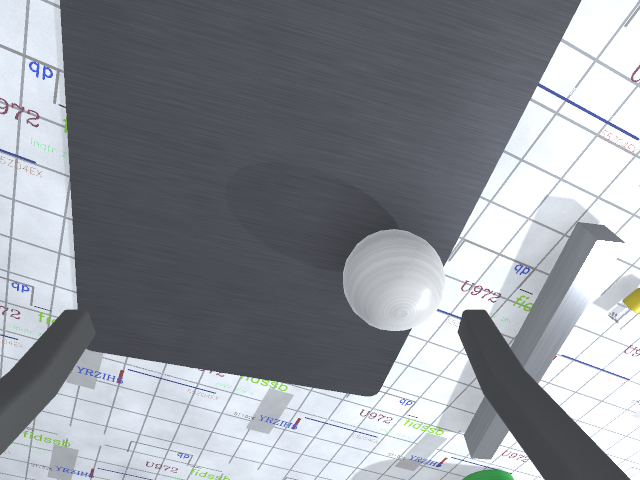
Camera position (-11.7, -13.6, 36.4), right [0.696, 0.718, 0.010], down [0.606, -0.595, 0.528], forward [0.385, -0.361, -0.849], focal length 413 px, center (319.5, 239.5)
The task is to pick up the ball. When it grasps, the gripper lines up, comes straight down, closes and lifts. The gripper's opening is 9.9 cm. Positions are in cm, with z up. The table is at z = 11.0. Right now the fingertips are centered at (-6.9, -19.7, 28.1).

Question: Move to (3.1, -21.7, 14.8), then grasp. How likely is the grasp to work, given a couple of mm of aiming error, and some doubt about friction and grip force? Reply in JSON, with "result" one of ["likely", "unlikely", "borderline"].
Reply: {"result": "likely"}

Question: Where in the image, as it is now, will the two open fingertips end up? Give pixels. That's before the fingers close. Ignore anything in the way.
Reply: (309, 278) and (460, 278)

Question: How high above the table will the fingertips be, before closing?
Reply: 3.8 cm
